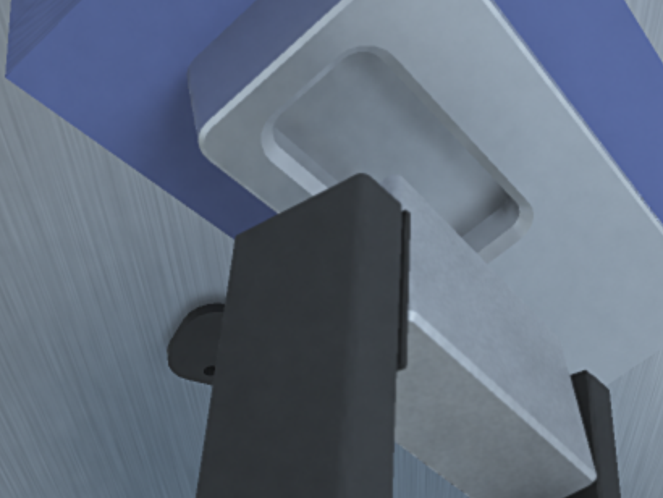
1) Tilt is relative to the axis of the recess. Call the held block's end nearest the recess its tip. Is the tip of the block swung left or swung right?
It's swung right.

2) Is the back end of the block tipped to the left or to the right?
left

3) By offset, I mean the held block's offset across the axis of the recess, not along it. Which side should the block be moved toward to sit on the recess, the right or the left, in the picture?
right

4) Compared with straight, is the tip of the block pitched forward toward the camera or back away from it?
The tip is pitched back away from the camera.

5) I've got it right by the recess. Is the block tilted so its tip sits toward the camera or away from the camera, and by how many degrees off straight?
Tip away from the camera, 5.7°

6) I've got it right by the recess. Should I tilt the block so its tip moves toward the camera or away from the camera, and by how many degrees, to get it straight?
Tip toward the camera, 5.7°
